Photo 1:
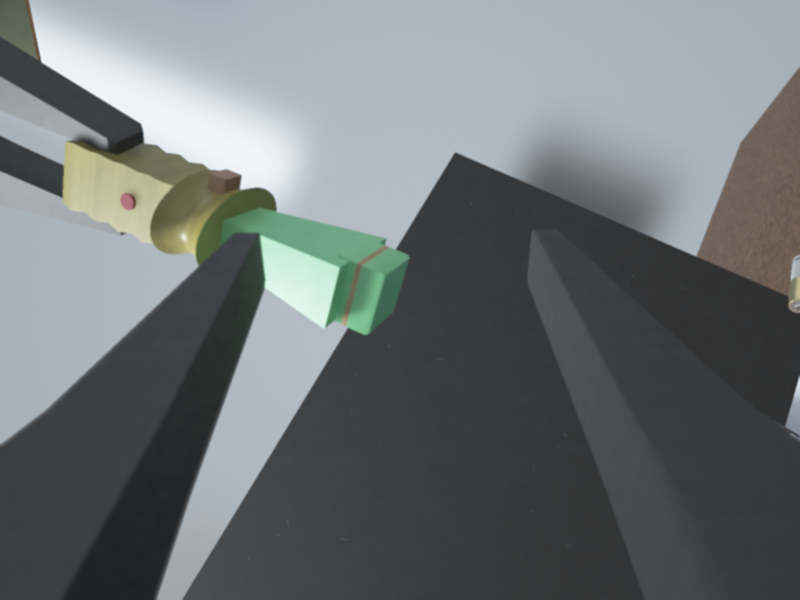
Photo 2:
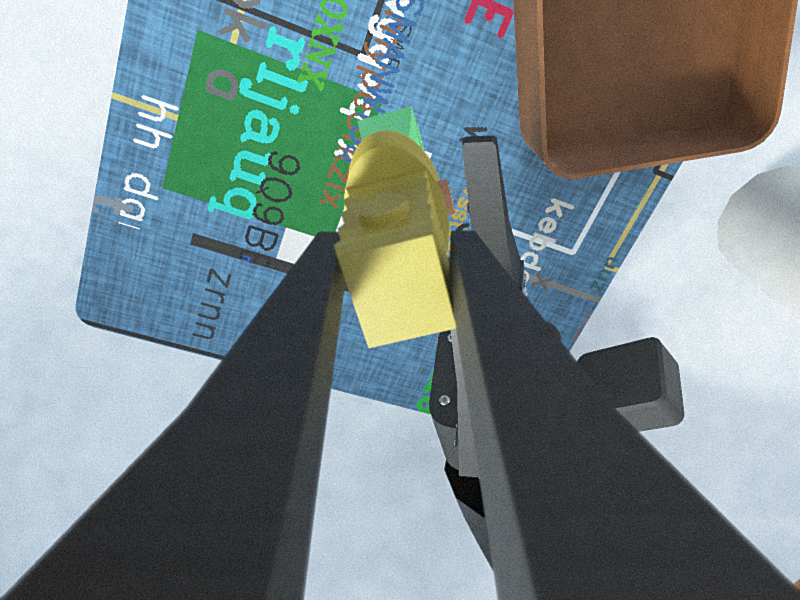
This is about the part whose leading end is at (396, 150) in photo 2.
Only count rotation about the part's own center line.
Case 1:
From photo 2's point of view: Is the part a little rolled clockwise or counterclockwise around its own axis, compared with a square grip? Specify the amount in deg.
Counterclockwise, 14 degrees
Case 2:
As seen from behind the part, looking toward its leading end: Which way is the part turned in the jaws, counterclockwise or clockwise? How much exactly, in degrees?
Counterclockwise, 14 degrees
